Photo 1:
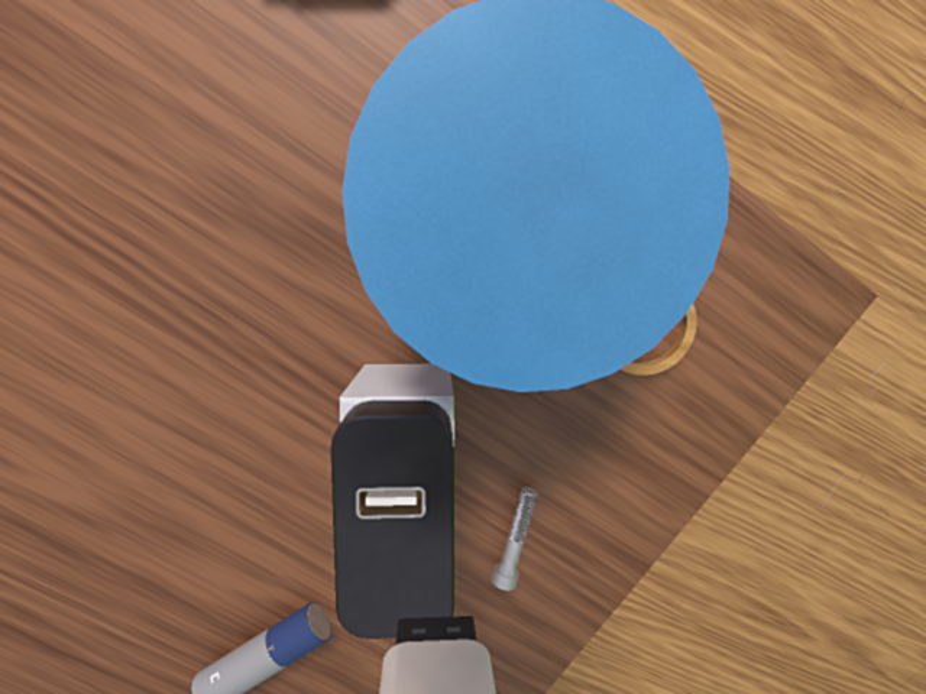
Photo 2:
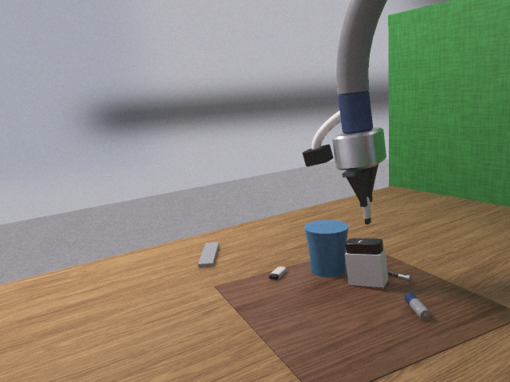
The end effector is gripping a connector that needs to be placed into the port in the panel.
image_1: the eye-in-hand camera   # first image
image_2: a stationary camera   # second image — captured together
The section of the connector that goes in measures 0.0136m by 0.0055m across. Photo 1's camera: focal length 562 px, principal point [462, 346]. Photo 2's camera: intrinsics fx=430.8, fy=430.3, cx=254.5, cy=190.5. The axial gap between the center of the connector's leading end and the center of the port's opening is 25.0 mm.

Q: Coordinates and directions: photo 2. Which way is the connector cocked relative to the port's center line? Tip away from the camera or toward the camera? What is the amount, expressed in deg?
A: toward, 1 degree
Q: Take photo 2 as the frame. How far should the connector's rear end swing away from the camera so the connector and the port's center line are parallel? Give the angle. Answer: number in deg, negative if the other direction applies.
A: -1
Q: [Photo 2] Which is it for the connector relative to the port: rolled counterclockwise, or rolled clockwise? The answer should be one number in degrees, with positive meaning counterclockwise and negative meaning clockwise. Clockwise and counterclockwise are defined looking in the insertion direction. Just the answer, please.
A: 0
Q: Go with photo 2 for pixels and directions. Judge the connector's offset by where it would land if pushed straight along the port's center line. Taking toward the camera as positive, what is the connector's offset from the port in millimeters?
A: -5 mm
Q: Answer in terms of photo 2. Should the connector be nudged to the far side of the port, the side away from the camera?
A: No
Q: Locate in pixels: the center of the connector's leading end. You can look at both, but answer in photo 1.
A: [436, 630]
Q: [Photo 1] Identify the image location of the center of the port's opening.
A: [390, 502]
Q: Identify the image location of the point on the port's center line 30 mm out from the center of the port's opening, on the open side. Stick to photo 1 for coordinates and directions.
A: [376, 576]
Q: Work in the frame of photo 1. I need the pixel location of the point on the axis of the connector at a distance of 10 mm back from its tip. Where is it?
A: [437, 669]
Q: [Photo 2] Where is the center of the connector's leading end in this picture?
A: [368, 223]
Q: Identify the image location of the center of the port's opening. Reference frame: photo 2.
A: [359, 241]
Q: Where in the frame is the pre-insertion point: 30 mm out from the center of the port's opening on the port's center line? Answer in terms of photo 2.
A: [356, 221]
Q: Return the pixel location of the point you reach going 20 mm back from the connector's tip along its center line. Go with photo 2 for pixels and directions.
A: [366, 210]
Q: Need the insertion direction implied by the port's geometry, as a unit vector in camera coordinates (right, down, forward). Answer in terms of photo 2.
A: [0.15, 0.97, 0.17]
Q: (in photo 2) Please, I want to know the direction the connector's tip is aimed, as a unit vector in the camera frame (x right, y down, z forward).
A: [0.15, 0.98, 0.16]
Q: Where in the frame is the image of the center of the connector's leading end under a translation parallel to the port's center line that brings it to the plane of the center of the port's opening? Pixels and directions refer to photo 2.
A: [370, 239]
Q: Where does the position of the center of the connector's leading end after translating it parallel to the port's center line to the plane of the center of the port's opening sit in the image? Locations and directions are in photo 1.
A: [436, 559]
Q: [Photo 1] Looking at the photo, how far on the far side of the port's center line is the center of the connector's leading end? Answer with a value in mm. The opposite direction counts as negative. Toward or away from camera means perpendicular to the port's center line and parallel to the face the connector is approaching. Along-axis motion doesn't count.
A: 12
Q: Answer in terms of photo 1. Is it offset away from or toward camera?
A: Away
